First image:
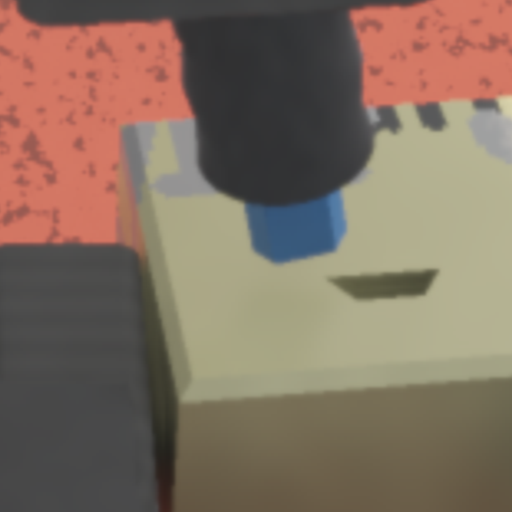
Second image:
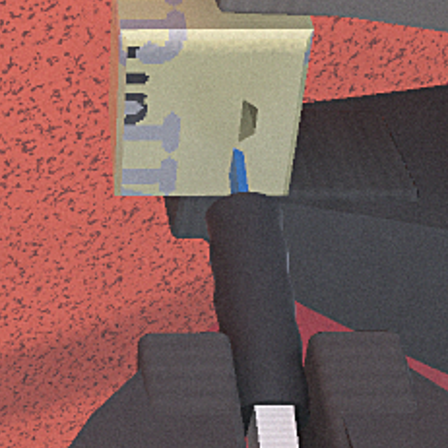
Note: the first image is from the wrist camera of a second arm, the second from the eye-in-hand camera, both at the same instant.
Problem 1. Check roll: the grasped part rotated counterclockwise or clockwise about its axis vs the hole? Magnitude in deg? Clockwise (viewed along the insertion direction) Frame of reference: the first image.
0 deg

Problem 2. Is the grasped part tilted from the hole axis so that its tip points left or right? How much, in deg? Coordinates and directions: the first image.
Right, 11 deg

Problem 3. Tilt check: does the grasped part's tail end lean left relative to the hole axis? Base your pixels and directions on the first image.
Yes

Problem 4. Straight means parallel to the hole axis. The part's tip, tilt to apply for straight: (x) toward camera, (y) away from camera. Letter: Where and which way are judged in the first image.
x

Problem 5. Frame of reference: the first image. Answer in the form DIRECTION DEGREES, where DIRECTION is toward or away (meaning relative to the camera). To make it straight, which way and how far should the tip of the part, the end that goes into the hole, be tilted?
toward 3
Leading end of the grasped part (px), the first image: (302, 250)
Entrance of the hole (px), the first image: (386, 285)
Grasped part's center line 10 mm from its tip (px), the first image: (276, 99)
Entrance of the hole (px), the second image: (248, 121)
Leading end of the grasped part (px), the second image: (236, 160)
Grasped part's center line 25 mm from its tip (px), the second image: (264, 379)
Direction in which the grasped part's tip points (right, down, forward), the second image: [0.00, -0.75, 0.67]
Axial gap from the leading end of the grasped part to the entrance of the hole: 1.6 mm
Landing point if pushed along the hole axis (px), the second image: (234, 150)
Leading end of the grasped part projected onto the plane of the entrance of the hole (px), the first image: (300, 275)
